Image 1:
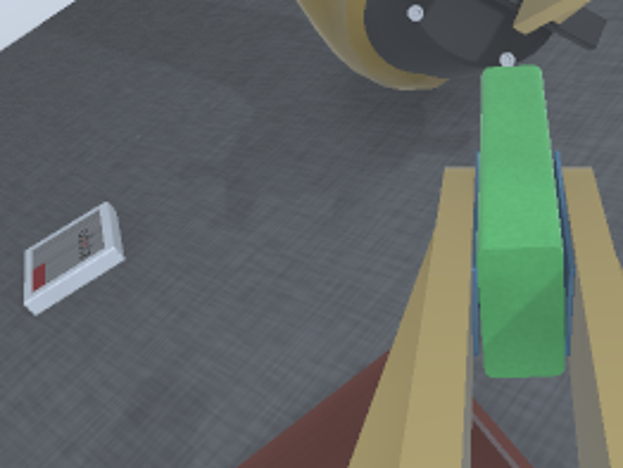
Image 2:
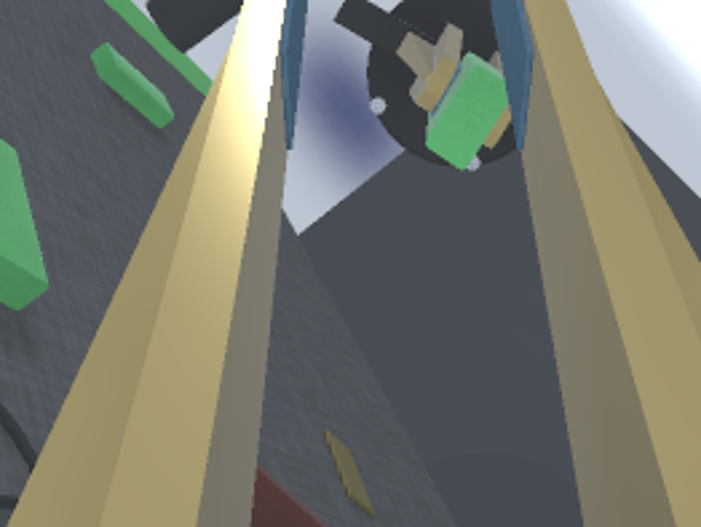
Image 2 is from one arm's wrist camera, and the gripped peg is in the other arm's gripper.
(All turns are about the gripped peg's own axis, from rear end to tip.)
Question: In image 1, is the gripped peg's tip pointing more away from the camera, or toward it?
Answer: Away

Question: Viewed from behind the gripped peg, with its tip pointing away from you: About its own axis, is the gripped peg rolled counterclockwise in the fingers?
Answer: Yes
